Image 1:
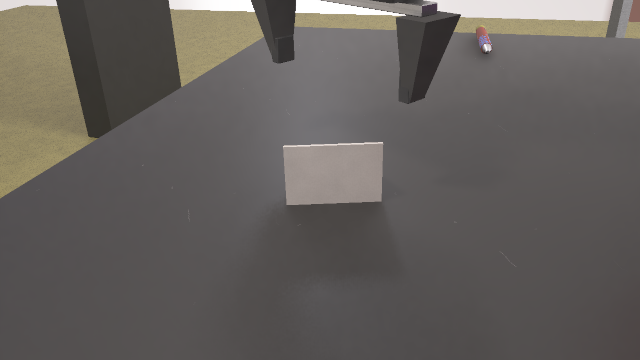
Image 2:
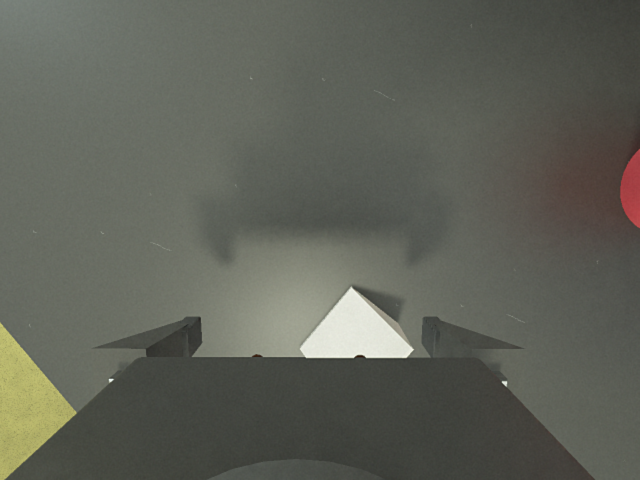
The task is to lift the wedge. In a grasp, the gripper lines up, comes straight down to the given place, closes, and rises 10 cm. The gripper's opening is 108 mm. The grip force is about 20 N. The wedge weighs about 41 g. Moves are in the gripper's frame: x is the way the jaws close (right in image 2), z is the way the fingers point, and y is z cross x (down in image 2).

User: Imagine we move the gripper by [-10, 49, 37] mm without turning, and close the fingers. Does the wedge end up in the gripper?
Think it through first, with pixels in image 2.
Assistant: Open fingertips: [210, 379] and [382, 379]
Their height above the table: 19 mm
Way in: clear.
The fingers overlap it by 17 mm from their tips.
They meet a corner or a slope.
That's too steep for friction to hold.
Answer: No.
